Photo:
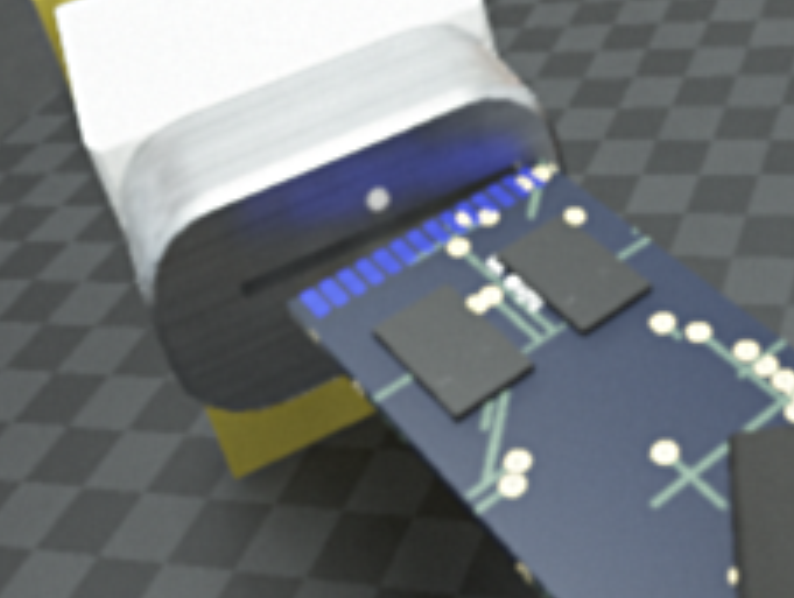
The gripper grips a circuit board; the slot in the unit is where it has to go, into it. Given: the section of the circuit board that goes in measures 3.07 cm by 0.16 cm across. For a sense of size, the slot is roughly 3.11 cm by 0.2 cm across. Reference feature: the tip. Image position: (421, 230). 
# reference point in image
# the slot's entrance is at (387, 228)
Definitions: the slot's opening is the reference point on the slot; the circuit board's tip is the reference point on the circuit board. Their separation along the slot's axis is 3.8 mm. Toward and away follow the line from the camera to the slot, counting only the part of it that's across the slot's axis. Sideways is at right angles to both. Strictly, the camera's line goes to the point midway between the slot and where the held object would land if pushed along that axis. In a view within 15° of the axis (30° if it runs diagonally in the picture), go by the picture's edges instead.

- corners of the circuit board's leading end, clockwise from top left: (286, 301), (539, 157), (541, 168), (289, 313)
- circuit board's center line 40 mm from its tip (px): (679, 463)
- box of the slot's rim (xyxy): [238, 161, 523, 299]
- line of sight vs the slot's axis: 34 degrees
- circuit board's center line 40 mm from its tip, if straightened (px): (574, 477)
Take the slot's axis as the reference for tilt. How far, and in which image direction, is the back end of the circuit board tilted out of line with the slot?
11° to the right
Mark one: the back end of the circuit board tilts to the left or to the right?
right
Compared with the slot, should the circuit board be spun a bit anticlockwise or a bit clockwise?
anticlockwise
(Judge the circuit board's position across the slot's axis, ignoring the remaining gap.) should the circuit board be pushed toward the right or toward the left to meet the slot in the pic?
toward the left
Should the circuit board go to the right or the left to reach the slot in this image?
The left
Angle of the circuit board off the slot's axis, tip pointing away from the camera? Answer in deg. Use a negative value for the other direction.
-11
